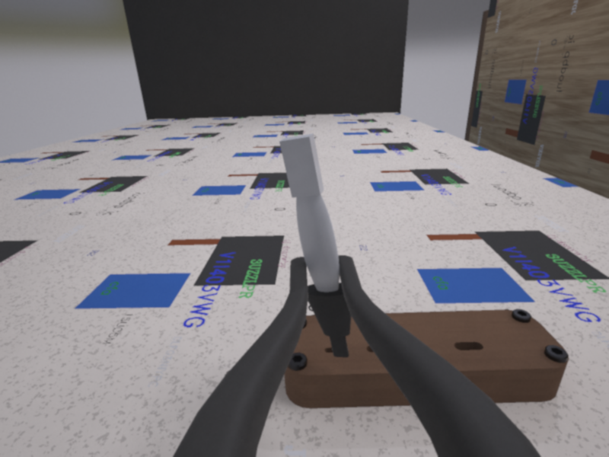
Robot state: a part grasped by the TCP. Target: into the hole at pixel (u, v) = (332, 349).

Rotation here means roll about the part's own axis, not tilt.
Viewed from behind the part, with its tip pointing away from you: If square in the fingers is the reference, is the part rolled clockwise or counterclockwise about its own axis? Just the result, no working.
Clockwise
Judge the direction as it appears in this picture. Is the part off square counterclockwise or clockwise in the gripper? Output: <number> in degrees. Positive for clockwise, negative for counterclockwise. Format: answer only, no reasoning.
18
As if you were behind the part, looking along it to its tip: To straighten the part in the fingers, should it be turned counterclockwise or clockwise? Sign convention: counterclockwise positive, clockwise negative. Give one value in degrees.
18
